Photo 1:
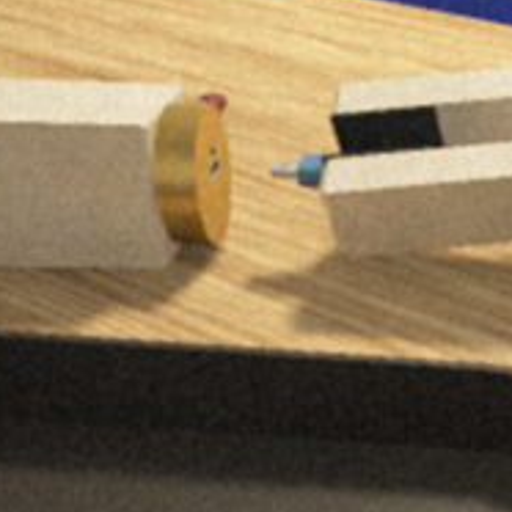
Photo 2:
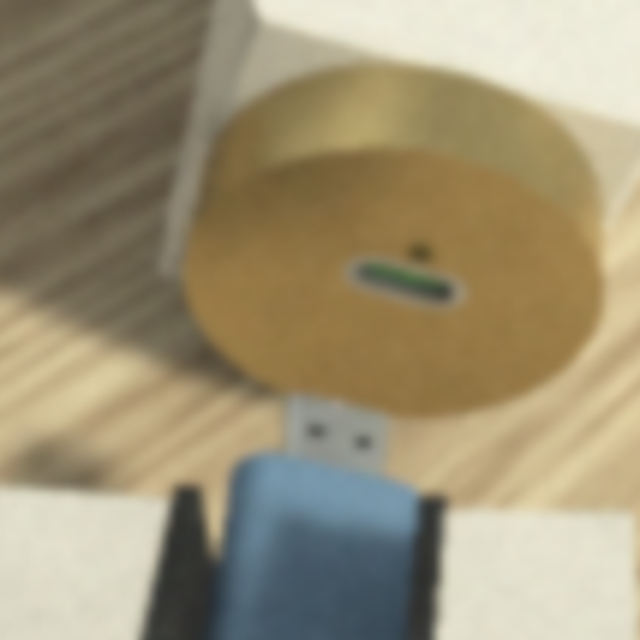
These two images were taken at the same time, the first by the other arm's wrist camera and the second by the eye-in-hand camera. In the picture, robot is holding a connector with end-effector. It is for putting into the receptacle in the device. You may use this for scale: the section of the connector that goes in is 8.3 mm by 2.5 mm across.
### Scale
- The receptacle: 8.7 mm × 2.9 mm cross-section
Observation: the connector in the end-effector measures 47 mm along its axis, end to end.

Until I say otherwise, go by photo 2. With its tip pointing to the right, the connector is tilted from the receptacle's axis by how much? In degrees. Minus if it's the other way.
0
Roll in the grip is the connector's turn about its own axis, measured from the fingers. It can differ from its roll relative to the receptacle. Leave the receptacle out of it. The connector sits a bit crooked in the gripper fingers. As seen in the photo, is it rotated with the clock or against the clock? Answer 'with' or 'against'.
with
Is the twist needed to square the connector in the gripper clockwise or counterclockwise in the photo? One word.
counterclockwise
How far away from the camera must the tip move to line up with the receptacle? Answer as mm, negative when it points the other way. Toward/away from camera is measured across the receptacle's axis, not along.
2.6
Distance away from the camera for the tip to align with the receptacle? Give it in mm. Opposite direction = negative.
2.6
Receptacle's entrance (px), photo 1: [214, 167]
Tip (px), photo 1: [273, 169]
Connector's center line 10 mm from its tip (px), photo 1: [313, 170]
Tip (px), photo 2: [338, 410]
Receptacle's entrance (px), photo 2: [405, 282]
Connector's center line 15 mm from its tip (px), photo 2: [321, 576]
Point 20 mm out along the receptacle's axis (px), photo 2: [388, 480]
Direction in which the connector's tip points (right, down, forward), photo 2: [0.05, -0.60, 0.80]
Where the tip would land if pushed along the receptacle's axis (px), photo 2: [355, 257]
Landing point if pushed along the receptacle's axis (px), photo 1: [209, 167]
